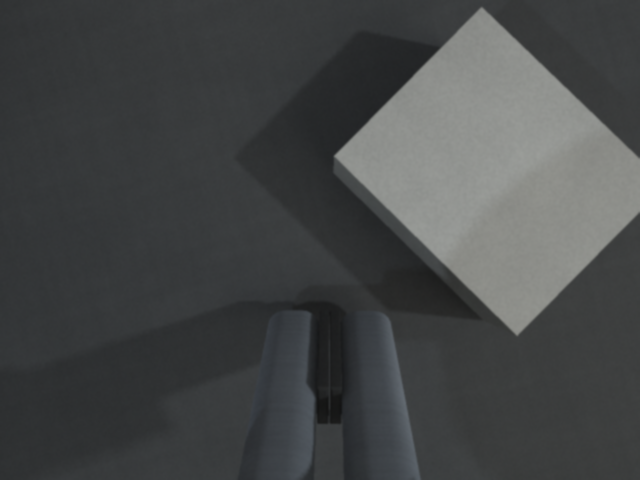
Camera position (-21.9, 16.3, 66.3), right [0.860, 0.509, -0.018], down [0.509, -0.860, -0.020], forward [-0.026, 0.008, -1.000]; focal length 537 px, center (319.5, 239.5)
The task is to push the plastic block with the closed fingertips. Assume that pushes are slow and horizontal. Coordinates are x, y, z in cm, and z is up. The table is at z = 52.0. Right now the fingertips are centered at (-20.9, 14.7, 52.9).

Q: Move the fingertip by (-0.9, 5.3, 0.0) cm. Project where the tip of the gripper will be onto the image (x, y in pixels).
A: (406, 123)

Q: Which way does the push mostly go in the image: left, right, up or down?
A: up

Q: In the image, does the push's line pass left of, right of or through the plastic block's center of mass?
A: Left of it

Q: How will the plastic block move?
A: It slides, and turns clockwise by about 35° (seen from above).
